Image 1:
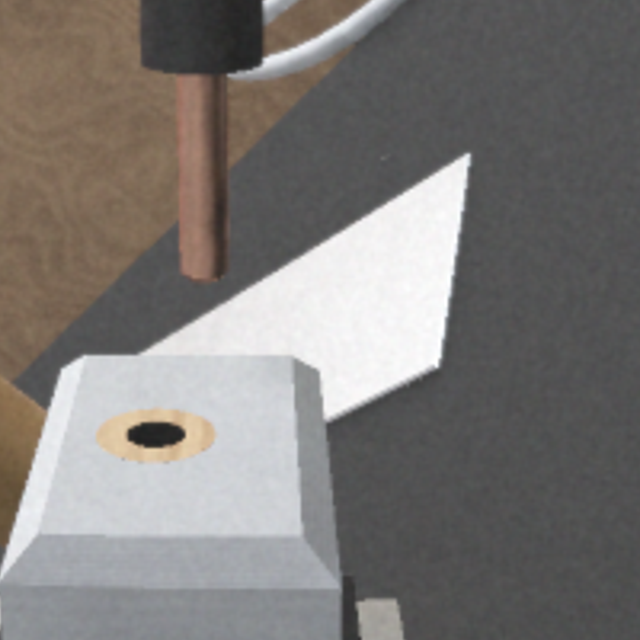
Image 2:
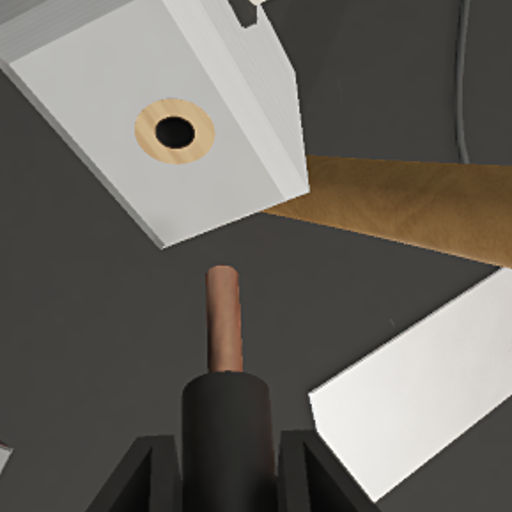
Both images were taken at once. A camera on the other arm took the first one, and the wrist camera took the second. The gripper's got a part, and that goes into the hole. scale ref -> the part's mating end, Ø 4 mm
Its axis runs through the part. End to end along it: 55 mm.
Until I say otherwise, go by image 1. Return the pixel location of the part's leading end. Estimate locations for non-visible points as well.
(204, 276)
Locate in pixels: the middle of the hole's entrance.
(155, 434)
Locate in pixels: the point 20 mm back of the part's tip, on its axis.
(202, 36)
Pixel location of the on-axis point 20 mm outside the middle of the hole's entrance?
(149, 172)
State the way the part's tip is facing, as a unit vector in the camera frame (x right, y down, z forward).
[0.00, 0.97, 0.23]
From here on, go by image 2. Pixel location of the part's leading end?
(221, 272)
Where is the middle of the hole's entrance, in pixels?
(175, 132)
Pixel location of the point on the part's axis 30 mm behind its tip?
(229, 493)
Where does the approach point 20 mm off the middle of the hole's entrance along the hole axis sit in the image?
(174, 270)
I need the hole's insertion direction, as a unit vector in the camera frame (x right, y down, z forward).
[-0.07, -0.85, 0.52]
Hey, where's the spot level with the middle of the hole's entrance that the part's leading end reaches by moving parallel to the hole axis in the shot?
(220, 234)
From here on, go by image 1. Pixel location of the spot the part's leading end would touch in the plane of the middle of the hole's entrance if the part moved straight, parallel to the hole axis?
(205, 347)
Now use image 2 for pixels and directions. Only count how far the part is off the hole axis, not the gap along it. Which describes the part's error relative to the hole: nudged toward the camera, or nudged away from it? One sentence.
It's nudged away from the camera.
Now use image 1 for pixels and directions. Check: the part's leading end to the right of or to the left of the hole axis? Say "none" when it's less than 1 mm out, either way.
Right
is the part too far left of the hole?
no
